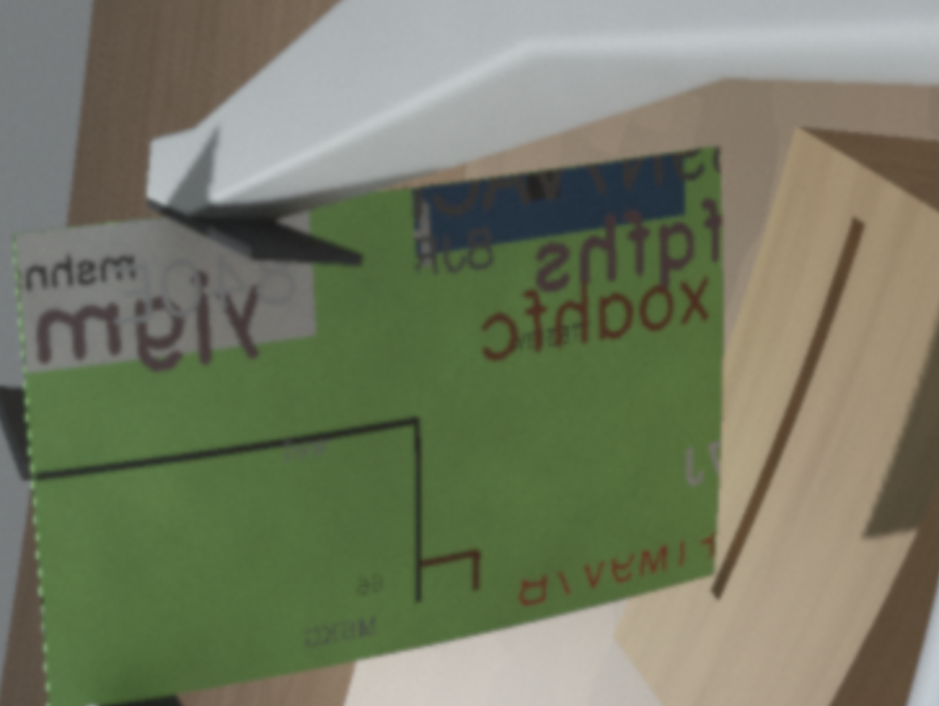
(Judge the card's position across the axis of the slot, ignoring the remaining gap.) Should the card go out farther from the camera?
Yes
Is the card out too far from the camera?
No
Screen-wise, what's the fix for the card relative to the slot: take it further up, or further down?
Take it further down on the screen.
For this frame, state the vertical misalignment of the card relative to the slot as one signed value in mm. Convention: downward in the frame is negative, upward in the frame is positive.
+7 mm
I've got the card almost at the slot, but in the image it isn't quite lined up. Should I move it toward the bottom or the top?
bottom
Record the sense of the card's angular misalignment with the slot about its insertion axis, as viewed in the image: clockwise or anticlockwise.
anticlockwise
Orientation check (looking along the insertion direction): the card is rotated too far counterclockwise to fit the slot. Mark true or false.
True
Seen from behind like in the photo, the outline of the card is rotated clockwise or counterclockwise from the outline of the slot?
counterclockwise
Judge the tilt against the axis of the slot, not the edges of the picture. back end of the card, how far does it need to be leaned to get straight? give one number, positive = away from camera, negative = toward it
-5°
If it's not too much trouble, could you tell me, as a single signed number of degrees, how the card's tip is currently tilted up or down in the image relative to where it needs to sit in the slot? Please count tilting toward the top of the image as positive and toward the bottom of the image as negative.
+9°
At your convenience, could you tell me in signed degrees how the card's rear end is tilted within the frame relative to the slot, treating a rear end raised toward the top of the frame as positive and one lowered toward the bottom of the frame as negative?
-9°
